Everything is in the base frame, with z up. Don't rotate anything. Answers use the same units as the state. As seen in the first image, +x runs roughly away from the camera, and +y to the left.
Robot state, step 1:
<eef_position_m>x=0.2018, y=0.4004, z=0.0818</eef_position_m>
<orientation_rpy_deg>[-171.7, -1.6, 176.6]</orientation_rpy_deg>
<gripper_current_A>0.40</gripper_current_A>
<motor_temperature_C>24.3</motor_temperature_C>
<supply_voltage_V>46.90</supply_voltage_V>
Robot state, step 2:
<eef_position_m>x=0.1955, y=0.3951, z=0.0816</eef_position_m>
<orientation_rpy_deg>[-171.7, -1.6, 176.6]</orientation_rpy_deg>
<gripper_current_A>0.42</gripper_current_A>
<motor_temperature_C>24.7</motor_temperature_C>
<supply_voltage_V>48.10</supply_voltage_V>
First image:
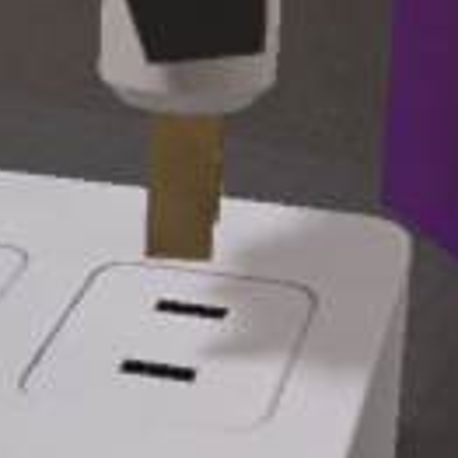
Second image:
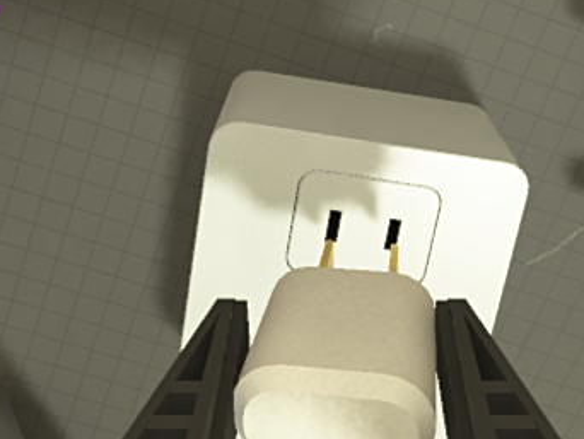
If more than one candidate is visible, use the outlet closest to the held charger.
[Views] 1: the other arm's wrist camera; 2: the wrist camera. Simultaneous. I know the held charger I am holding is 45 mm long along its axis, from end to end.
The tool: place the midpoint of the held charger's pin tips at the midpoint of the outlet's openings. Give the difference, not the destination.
x=-0.0007, y=0.0006, z=-0.0106
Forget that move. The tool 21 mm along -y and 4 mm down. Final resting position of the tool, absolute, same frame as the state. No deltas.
x=0.1955, y=0.3741, z=0.0776
